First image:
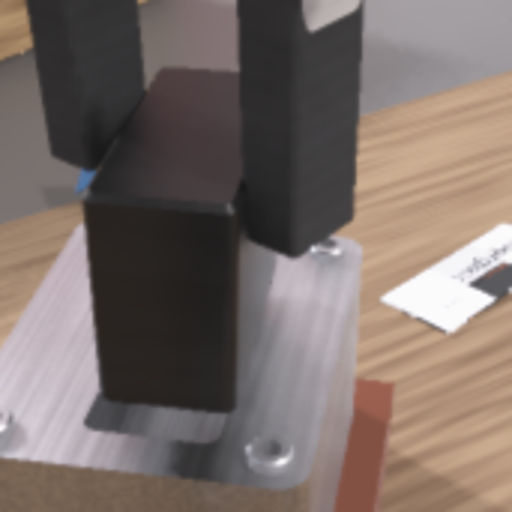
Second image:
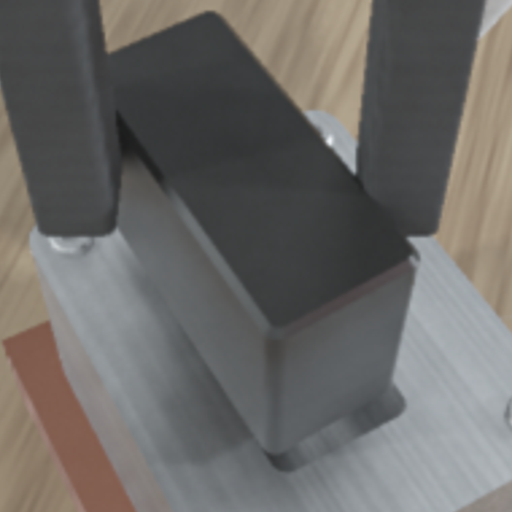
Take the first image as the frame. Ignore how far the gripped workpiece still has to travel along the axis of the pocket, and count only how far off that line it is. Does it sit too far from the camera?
No.

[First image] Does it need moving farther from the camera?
Yes.

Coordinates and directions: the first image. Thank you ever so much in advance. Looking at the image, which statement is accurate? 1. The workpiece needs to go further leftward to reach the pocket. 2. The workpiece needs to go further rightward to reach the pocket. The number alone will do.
1

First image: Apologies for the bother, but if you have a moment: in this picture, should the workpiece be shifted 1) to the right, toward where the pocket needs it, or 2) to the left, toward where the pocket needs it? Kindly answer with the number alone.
2

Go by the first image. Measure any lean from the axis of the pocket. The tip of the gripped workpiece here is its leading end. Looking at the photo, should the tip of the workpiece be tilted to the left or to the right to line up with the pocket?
To the right.

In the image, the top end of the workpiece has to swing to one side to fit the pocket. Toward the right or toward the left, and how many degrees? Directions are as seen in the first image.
Toward the left, 2°

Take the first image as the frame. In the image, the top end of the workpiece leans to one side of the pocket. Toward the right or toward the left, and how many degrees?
Toward the right, 2°

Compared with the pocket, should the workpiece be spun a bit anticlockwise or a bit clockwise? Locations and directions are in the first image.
clockwise

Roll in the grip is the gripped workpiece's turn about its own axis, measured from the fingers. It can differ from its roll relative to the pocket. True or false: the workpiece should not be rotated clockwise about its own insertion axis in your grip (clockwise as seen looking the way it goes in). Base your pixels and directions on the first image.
False

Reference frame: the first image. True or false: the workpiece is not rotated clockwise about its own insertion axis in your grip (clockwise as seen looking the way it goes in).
True

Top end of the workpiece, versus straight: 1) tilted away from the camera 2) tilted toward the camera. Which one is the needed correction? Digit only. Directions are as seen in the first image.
2

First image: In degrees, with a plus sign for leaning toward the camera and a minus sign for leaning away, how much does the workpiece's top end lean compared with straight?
-2°

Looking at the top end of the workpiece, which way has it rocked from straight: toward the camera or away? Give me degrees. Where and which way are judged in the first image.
Away from the camera, 2°
